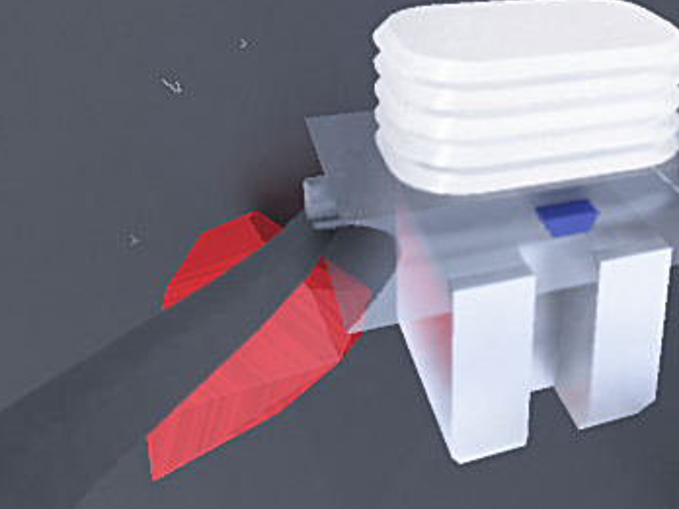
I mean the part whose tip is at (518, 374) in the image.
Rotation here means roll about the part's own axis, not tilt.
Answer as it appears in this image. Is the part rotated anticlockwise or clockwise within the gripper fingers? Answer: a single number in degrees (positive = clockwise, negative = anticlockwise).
-23.2
